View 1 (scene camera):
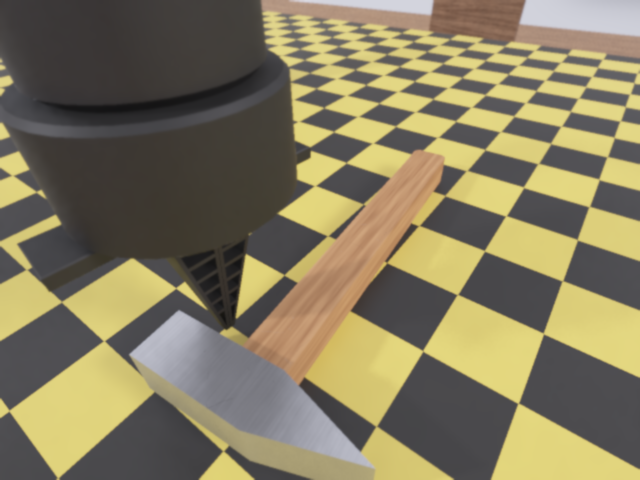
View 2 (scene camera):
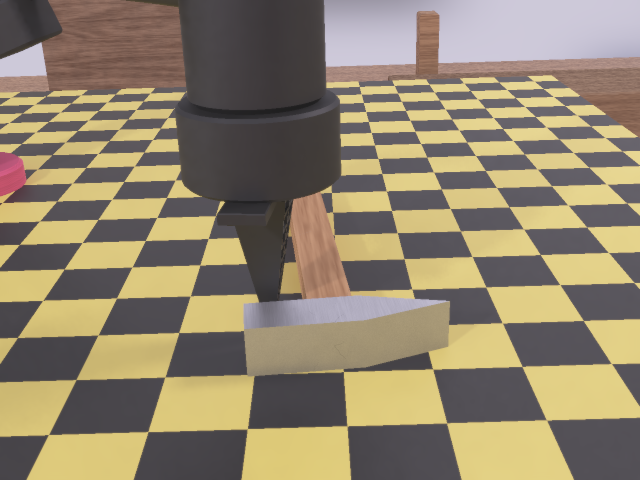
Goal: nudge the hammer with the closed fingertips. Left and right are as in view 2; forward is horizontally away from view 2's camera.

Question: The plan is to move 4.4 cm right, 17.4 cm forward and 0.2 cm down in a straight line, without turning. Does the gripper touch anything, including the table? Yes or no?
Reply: Yes
